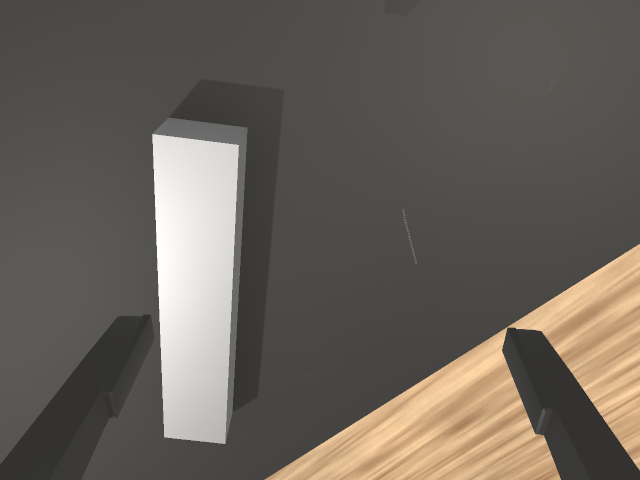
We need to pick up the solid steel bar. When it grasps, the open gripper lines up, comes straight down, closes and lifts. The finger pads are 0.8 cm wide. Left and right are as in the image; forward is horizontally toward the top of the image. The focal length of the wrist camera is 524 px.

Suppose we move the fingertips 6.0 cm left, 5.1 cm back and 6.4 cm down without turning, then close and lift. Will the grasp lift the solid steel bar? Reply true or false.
false
